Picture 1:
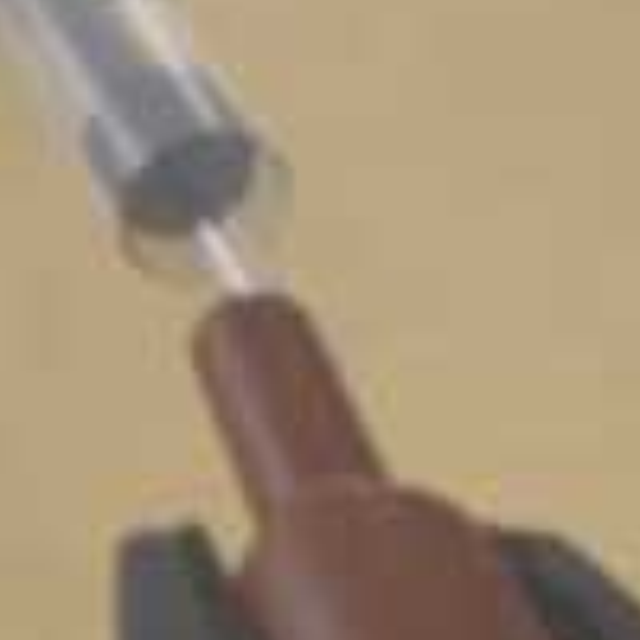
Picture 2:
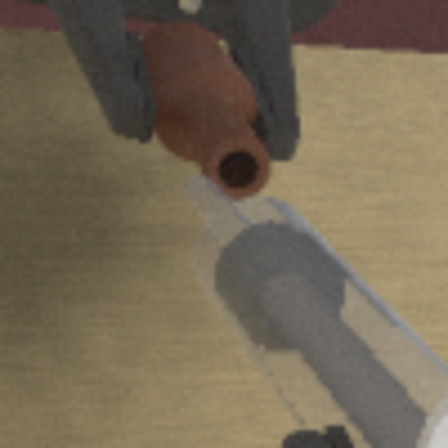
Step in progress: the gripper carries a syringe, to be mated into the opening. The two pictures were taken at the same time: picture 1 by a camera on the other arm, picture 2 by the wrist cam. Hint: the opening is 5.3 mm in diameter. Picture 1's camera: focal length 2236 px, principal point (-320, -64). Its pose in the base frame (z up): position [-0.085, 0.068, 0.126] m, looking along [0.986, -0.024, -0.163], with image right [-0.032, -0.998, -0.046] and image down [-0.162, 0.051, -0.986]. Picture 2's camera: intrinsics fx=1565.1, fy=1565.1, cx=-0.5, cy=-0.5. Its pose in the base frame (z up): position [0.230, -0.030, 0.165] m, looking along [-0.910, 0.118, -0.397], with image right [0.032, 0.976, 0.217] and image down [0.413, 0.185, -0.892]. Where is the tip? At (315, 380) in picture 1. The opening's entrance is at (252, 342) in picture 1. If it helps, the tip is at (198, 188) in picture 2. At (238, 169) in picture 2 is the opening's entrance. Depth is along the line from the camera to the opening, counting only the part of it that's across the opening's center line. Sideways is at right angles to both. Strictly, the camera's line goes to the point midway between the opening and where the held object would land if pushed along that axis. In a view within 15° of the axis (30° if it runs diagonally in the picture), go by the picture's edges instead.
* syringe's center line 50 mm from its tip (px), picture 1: (108, 60)
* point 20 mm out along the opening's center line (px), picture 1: (189, 199)
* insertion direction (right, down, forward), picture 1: [0.00, 0.37, -0.93]
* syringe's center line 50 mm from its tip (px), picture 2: (335, 354)
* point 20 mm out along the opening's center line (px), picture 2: (270, 223)
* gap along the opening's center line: 0 mm
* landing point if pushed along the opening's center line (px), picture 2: (197, 187)
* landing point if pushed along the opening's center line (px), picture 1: (317, 382)
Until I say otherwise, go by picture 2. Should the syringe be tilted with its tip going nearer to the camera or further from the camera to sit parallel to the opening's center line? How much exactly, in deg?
further, 3°
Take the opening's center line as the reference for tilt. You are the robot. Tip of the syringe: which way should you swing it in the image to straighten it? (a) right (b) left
a
